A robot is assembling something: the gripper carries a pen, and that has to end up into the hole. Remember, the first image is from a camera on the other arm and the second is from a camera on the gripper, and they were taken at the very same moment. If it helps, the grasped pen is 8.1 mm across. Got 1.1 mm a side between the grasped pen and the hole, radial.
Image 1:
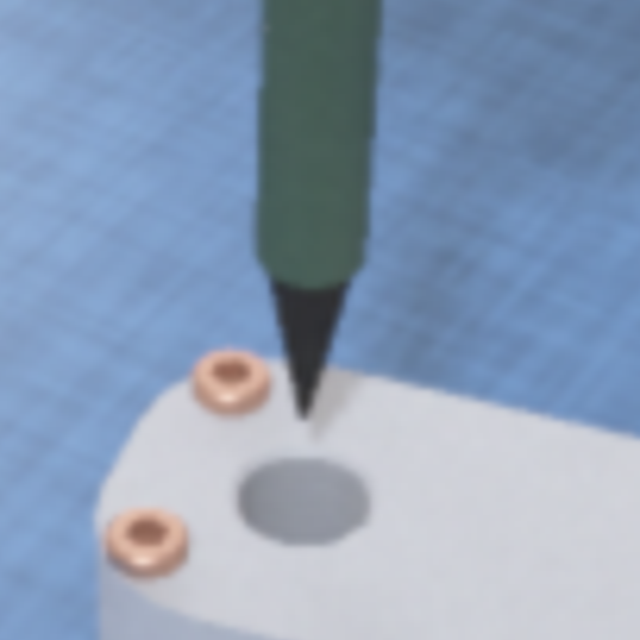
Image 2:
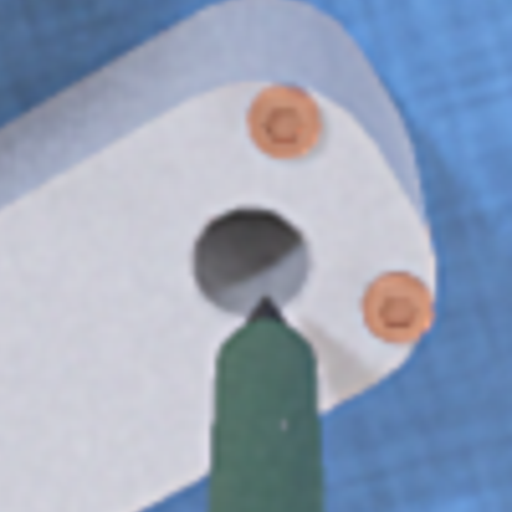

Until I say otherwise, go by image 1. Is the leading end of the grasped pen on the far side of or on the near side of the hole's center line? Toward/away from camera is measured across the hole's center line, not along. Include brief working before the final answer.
Image 1: leading end at (303, 418), hole at (304, 495)
Image 2: leading end at (266, 299), hole at (250, 265)
Let g be the gap along the axis, d the offset away from image 1's camera, and s the offset to the right in image 1
s ≈ -0.3 mm
In image 1 it looks 5.7 mm out along the axis: 0.74 g + 0.67 d = 5.7
In image 2 it looks 1.4 mm across the axis (right is positive): 0.75 d - 0.66 s = 1.4
Solving: g = 6.3 mm, d = 1.6 mm
=> Far side
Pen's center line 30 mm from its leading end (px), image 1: (318, 77)
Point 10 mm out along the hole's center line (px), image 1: (308, 394)
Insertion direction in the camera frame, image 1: [-0.04, 0.67, 0.74]
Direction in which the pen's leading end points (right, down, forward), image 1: [-0.04, 0.68, 0.74]
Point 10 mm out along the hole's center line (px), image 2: (249, 304)
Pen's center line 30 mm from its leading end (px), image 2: (266, 444)
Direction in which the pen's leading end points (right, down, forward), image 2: [0.00, -0.50, 0.86]
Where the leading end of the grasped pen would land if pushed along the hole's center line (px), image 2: (266, 274)
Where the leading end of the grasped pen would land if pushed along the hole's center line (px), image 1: (300, 480)
